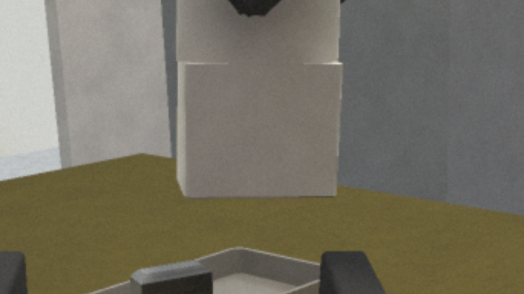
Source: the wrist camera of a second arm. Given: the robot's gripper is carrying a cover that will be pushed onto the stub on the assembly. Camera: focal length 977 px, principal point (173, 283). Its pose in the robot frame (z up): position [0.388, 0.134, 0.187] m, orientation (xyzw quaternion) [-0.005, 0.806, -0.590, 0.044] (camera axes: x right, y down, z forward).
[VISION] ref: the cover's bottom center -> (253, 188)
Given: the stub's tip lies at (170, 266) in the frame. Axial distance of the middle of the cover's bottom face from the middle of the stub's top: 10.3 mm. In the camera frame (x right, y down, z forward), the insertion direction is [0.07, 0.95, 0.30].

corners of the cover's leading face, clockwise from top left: (176, 178), (314, 177), (337, 198), (184, 199)
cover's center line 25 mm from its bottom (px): (257, 23)
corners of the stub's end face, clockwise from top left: (138, 269), (194, 259), (202, 264), (145, 274)
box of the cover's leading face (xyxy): [176, 177, 337, 199]
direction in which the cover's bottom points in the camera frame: [0.00, 0.96, 0.28]
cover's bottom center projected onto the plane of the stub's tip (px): (255, 250)

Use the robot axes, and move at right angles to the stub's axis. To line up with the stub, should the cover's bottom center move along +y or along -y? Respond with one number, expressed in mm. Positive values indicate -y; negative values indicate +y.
-6.8

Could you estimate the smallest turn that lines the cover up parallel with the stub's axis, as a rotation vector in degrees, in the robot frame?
[-1, 4, 0]

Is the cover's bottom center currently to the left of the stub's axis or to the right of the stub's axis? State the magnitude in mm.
right, 13.6 mm

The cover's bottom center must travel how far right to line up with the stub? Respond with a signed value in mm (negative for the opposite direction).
-13.6

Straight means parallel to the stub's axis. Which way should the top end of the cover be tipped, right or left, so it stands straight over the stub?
It should be tipped left.

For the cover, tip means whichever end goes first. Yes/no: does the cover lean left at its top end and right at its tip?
no

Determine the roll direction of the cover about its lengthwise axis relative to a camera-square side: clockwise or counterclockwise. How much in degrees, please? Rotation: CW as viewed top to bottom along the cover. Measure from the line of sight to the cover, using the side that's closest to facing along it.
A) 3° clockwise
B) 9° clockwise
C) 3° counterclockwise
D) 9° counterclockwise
D

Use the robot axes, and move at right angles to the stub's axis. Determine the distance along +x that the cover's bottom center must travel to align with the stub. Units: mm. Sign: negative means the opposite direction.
13.3

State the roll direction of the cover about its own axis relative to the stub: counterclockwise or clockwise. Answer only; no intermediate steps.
clockwise

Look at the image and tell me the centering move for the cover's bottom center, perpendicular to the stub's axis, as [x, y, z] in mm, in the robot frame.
[13.3, 6.8, 0.0]

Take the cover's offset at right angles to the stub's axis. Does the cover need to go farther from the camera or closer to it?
Closer to the camera, by 6.4 mm.
